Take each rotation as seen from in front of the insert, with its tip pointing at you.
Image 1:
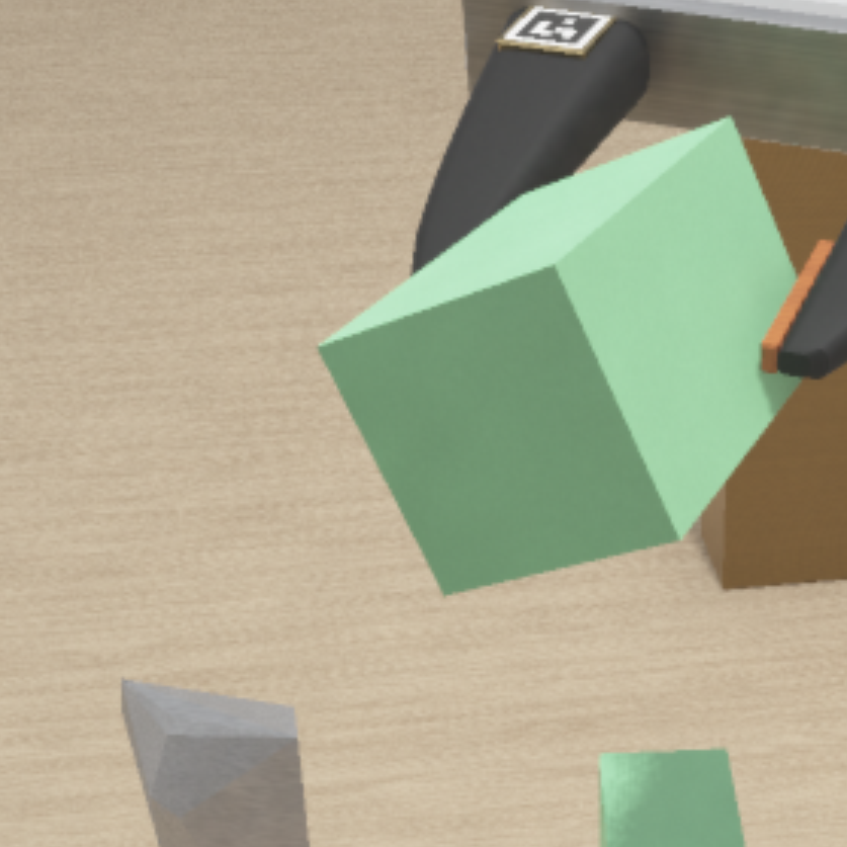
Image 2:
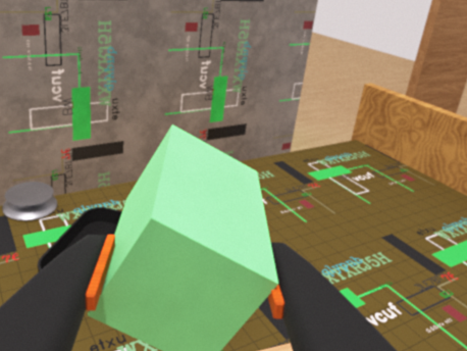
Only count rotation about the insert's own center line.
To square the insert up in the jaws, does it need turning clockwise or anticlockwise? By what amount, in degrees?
28° clockwise
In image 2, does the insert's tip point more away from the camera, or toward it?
away
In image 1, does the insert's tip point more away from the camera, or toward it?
toward
